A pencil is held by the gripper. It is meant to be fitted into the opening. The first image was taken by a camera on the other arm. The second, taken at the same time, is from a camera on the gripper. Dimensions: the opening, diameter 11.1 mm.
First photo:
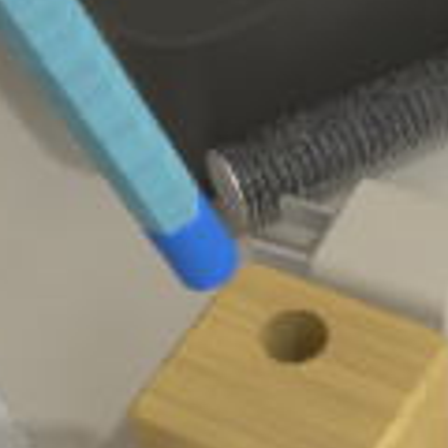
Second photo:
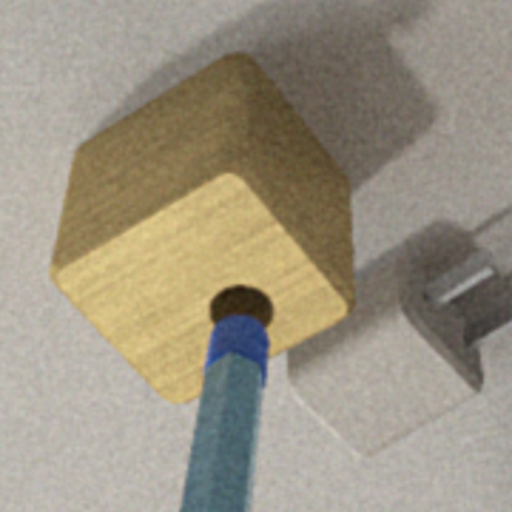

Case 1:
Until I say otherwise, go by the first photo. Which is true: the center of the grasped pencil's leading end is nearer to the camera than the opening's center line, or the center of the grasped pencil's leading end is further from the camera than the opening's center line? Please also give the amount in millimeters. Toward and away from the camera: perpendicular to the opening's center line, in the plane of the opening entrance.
2 mm nearer
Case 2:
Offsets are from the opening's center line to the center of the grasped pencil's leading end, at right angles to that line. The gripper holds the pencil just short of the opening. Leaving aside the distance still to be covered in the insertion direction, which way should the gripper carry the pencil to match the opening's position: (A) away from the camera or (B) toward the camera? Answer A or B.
A
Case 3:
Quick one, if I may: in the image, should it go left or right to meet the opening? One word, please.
right
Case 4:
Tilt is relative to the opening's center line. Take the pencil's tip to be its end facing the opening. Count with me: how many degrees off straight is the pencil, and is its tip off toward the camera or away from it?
4.9 degrees, away from the camera.
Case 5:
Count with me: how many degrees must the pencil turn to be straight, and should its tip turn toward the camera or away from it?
4.9 degrees, toward the camera.
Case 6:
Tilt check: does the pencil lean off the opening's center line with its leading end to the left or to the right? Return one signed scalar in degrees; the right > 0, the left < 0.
13.4
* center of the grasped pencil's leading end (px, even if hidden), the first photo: (210, 267)
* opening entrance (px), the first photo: (294, 336)
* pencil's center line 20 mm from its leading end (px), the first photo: (151, 182)
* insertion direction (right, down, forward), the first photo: [0.01, 0.55, 0.84]
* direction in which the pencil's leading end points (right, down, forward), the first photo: [0.22, 0.41, 0.88]
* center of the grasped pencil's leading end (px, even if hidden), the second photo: (239, 340)
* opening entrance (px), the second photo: (241, 311)
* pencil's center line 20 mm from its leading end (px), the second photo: (231, 397)
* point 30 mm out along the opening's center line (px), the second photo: (235, 429)
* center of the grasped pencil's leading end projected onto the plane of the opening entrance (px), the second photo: (243, 261)
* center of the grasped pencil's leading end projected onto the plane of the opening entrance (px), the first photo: (233, 359)
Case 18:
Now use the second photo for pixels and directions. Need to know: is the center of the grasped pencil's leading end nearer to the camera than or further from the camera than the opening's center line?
nearer
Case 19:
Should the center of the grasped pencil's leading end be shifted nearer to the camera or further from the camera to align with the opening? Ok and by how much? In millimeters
10 mm further
